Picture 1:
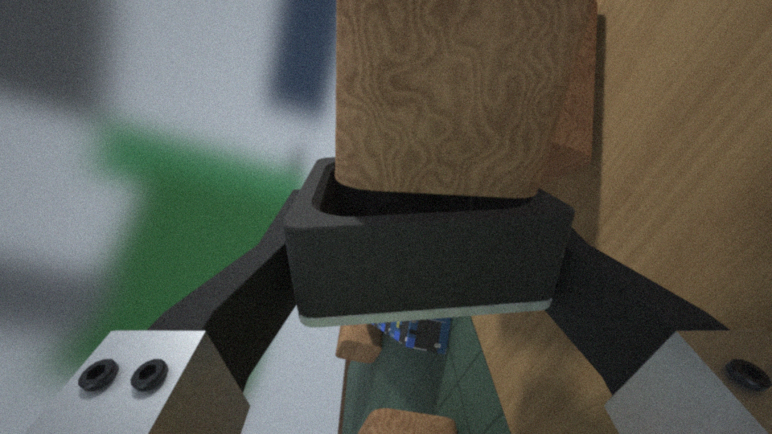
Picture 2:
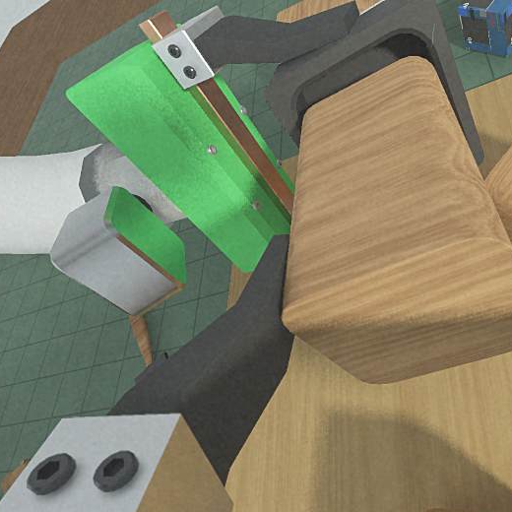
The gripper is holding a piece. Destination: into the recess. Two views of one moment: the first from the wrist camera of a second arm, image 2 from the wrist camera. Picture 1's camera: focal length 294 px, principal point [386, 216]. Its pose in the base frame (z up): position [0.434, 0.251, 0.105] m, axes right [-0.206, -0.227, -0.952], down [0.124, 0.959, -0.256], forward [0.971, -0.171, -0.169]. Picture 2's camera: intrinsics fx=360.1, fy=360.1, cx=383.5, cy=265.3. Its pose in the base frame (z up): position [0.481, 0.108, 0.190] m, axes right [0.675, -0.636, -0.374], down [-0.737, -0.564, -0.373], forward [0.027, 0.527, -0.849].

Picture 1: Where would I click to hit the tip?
[424, 167]
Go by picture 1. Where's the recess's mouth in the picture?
[411, 177]
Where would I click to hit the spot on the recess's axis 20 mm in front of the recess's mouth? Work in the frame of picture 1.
[412, 114]
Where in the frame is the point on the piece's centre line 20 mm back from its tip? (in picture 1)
[433, 102]
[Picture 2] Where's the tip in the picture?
[386, 143]
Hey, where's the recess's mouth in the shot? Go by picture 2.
[382, 130]
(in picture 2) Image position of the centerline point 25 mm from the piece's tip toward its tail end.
[393, 179]
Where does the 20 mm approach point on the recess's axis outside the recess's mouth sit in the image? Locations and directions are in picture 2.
[385, 153]
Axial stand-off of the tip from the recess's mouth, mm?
3.3 mm
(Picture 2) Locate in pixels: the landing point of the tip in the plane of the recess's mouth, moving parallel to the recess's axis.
[386, 139]
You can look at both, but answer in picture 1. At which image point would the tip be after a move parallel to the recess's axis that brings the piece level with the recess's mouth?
[424, 176]
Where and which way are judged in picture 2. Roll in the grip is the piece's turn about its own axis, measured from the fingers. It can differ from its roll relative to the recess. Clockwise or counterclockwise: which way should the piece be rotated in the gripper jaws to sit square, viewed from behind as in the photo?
Clockwise
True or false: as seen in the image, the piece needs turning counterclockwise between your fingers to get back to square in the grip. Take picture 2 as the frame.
False
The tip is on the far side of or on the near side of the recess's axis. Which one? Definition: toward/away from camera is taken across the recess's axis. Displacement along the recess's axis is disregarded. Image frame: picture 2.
far side
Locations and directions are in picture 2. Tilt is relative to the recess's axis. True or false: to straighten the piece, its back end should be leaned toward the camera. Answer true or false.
true
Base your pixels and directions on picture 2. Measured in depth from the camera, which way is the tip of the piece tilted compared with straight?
Toward the camera
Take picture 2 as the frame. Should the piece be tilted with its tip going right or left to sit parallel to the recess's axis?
right
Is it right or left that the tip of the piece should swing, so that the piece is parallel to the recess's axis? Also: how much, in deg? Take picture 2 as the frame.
1.8 degrees right
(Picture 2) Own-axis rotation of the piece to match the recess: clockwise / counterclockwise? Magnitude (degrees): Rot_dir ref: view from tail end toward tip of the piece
1.3 degrees counterclockwise
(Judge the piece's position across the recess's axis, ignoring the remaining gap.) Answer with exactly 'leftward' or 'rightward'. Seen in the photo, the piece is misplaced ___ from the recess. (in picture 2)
rightward
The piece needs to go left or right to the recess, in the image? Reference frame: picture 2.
Left
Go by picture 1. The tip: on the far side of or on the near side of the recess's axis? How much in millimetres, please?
0.6 mm to the far side
